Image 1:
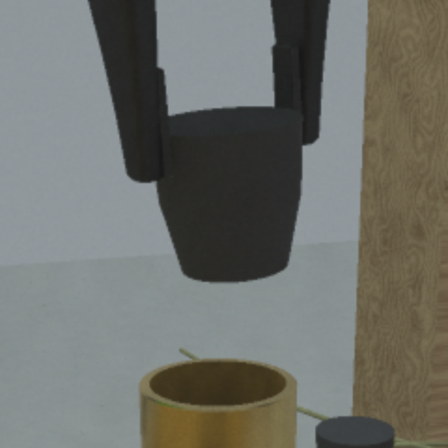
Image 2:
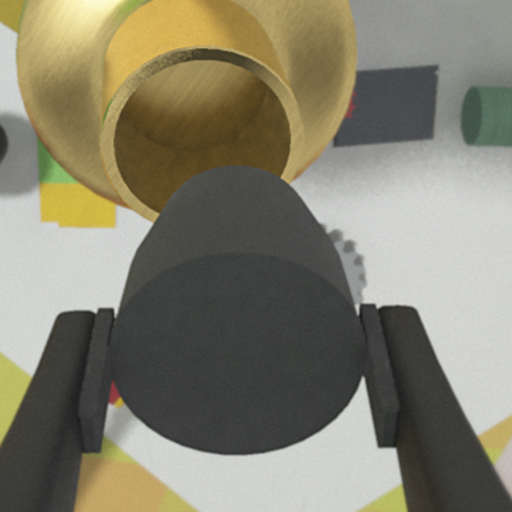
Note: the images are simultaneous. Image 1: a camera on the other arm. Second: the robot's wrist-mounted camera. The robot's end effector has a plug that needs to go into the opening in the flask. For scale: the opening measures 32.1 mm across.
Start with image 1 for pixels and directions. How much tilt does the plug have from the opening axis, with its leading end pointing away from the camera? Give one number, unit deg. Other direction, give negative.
4

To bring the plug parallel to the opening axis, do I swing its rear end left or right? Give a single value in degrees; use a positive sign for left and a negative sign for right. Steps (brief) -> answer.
Leading end at (235, 265)
30 mm back along its center line: (225, 130)
If it were straight, that would be at (234, 128)
The difference has a component of 9.5 px left
At about 4.69 px/mm, that's 9.5 / 4.69 = 2.0 mm
Its rear end leans asin(2.0 / 30) = 4° that way, so its leading end points right
Answer: -4

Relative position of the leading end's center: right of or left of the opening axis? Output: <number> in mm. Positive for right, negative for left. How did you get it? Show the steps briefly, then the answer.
Leading end at (235, 265), opening at (217, 382)
Gap along the axis ≈ 27.7 mm
Pushed straight in, it lands at (235, 382)
Its miss has a component of 17.3 px right
Scale that way ≈ 4.29 px/mm
Offset = 17.3 / 4.29 = 4.0 mm
Answer: 4.0
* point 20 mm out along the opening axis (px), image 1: (217, 298)
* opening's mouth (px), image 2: (203, 145)
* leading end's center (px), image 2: (235, 233)
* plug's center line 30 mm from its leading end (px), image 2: (237, 351)
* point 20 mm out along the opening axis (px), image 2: (212, 196)
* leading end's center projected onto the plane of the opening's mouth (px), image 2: (219, 158)

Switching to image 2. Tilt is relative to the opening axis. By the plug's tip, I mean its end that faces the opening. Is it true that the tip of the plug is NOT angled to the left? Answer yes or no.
yes

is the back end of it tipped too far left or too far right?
left
